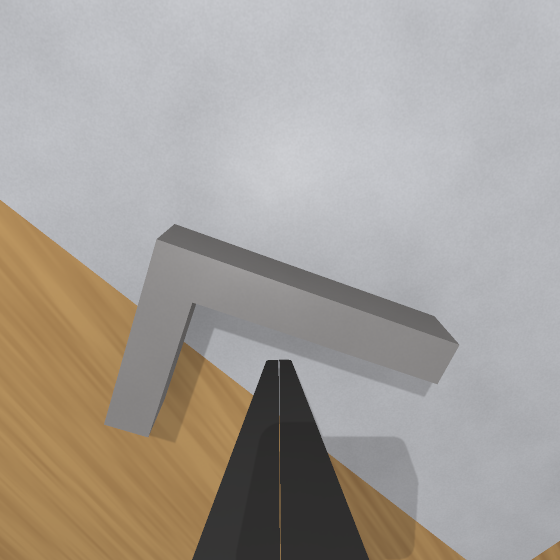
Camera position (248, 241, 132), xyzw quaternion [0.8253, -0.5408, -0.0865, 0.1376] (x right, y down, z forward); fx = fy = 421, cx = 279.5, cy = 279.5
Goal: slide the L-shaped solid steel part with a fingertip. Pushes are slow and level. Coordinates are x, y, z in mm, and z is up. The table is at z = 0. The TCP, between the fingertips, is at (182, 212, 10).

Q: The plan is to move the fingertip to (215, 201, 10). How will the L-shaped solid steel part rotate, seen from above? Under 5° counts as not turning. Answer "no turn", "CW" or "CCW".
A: CCW

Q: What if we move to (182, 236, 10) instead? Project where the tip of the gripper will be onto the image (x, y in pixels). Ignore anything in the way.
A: (210, 342)
